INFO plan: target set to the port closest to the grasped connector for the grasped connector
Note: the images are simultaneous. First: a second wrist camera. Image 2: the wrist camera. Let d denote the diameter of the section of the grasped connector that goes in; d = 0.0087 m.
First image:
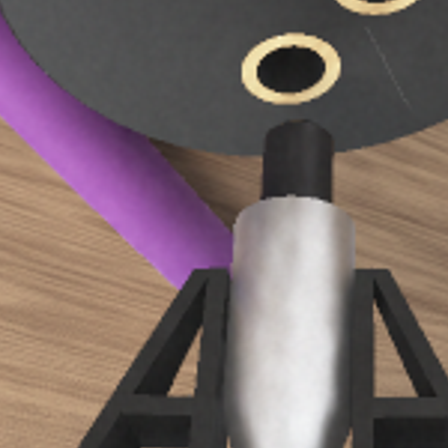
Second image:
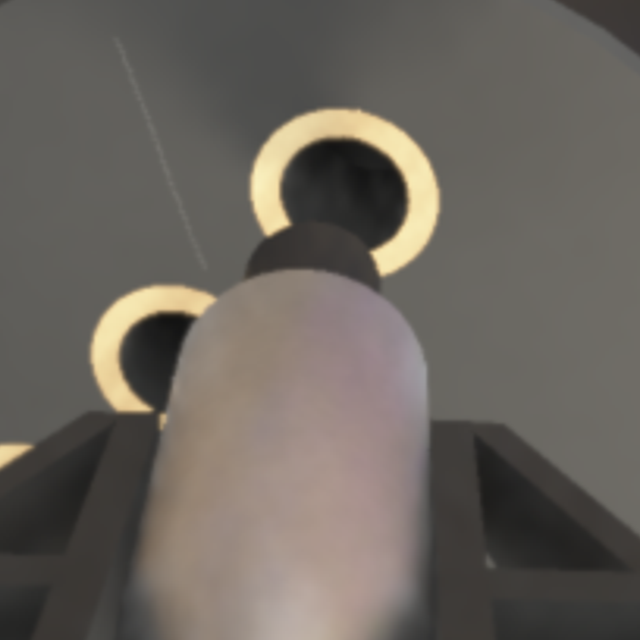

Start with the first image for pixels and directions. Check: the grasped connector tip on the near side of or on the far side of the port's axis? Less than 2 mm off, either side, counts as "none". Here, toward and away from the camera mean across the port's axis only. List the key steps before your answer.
The first image: leading end at [299, 134], port at [290, 70]
The second image: leading end at [313, 275], port at [344, 195]
Let g be the gap along the axis, d the offset away from the first image's camera, and s the offset to the right in the first image
s ≈ 0.1 mm
In the first image it looks 8.1 mm out along the axis: 0.72 g + 0.69 d = 8.1
In the second image it looks 5.4 mm out along the axis: 0.47 g - 0.83 d + 0.29 s = 5.4
Solving: g = 11.3 mm, d = -0.1 mm
=> none
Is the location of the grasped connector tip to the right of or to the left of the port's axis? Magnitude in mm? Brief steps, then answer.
Leading end at [299, 134], port at [290, 70]
Gap along the axis ≈ 11.3 mm
Pushed straight in, it lands at [291, 69]
Its miss has a component of 0.5 px right
Scale that way ≈ 7.56 px/mm
Offset = 0.5 / 7.56 = 0.1 mm
=> Right, 0.1 mm
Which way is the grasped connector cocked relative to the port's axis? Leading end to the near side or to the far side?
Near side
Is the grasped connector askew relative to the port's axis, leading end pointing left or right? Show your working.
Leading end at [299, 134]
30 mm back along its center line: [290, 351]
If it were straight, that would be at [327, 342]
The difference has a component of 38.5 px left
At about 9.1 px/mm, that's 38.5 / 9.1 = 4.2 mm
Its tail end leans asin(4.2 / 30) = 8° that way, so its leading end points right
=> Right
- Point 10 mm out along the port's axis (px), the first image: [298, 126]
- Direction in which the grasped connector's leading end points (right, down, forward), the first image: [0.00, -0.79, 0.61]
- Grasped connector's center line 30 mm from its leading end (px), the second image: [285, 545]
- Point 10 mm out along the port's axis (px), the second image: [318, 264]
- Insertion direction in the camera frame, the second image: [0.16, -0.37, 0.92]
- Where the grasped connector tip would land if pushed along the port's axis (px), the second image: [343, 197]
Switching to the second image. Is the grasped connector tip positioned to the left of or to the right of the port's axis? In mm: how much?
0.0 mm
